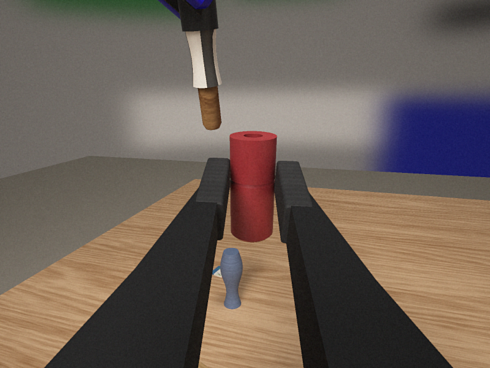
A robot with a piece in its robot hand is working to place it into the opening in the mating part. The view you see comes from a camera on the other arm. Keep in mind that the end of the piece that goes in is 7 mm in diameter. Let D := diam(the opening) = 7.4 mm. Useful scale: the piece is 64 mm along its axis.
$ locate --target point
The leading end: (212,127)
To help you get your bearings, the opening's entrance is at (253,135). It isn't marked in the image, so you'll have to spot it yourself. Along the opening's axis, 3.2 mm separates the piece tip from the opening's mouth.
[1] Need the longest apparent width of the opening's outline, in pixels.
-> 19
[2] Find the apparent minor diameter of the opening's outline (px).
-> 4
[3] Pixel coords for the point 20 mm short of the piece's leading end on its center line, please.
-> (205,71)
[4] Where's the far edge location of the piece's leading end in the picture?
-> (213,125)
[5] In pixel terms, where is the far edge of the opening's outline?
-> (252,133)
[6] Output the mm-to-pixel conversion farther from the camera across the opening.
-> 0.6
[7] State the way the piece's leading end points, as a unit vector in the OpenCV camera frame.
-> [0.07, 0.86, 0.51]
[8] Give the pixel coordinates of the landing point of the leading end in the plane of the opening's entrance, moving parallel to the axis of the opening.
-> (213,136)
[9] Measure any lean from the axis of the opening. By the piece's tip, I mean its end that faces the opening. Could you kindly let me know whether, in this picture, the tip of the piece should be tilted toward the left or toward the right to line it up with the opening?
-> The tip should be tilted toward the left.
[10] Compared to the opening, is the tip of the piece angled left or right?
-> Right.
